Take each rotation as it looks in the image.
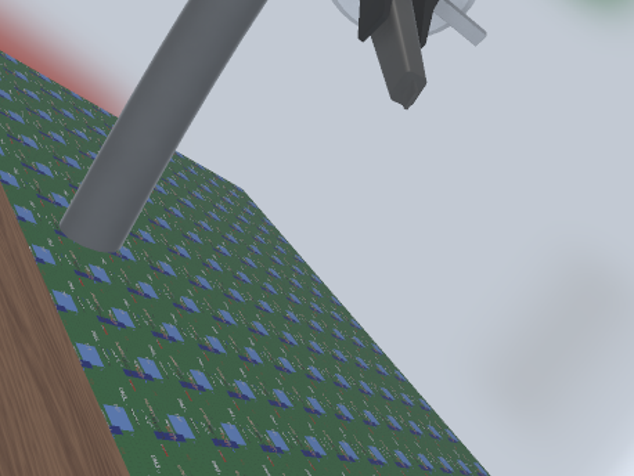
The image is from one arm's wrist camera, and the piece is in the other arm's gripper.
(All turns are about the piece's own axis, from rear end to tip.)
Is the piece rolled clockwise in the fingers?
No
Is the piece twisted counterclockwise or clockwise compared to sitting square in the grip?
Counterclockwise
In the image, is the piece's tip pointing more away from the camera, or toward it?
Toward
